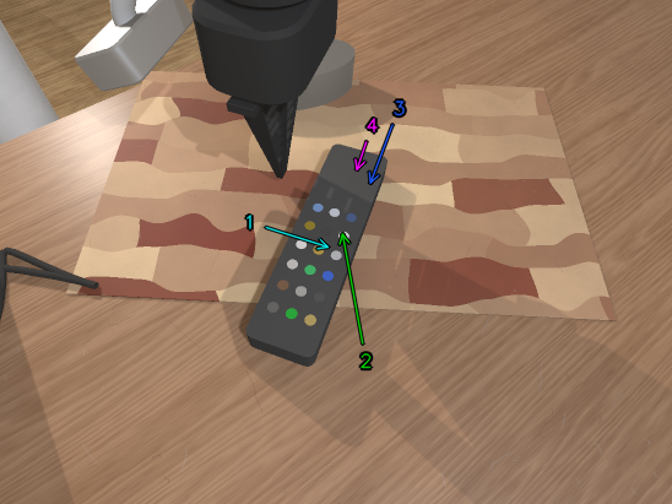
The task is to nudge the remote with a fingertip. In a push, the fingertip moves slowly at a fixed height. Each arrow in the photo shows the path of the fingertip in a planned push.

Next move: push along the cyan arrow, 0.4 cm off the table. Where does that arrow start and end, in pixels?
From (265, 227) to (328, 247)

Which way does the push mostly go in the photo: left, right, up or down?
right

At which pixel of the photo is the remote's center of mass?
(324, 242)

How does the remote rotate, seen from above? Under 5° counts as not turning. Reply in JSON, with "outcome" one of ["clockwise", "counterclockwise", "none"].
{"outcome": "none"}
